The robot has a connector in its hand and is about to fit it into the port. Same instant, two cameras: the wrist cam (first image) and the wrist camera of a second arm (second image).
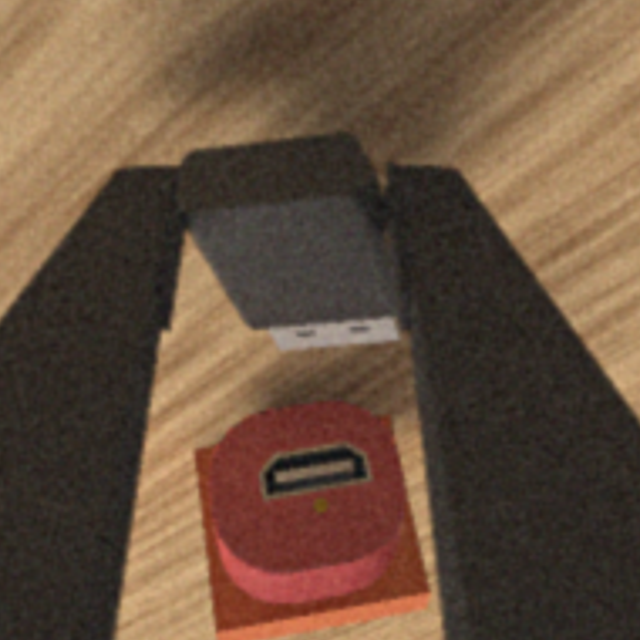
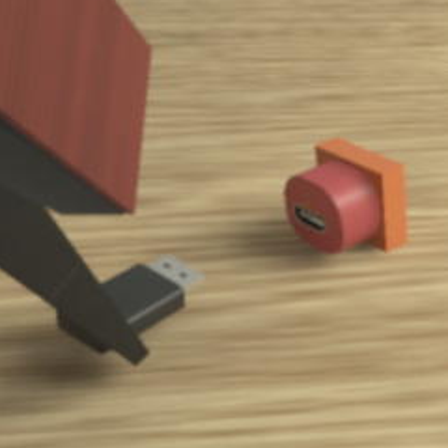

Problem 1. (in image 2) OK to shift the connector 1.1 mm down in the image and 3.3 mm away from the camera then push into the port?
Not yet. That move goes the wrong way. Tilt the connector's rear end 5 degrees up in the image and 10 degrees away from the camera, pivoting on its leading end. Twist it 10 degrees counterclockwise, as seen from its rear end. Move the connector 1.1 mm down in the image and 3.3 mm towards the camera. Then push it straight in.
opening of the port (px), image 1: (314, 469)
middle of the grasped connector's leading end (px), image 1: (339, 327)
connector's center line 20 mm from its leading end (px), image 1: (304, 250)
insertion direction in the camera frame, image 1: [0.01, 0.61, 0.79]
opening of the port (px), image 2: (309, 219)
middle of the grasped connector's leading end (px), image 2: (186, 270)
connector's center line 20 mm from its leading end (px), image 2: (130, 302)
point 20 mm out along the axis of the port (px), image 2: (256, 243)
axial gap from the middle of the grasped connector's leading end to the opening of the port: 41.7 mm
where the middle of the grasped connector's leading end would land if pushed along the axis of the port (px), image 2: (303, 218)
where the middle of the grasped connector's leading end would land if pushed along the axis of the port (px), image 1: (335, 459)
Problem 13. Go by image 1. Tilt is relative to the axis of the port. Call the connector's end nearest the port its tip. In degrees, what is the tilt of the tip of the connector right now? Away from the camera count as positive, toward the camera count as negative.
+4°
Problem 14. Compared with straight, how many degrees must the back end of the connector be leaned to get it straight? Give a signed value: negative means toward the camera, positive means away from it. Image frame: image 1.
+4°
